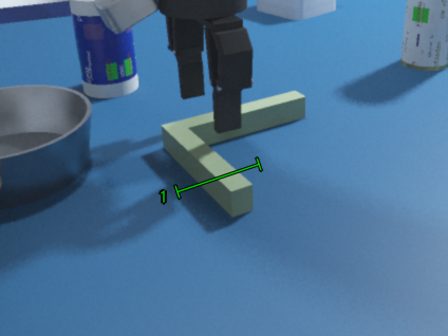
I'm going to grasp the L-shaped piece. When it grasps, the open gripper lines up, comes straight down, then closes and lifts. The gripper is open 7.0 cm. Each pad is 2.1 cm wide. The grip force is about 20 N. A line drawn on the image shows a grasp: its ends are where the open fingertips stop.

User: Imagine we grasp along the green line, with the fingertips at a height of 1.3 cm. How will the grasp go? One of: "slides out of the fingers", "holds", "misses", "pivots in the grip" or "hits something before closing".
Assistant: holds
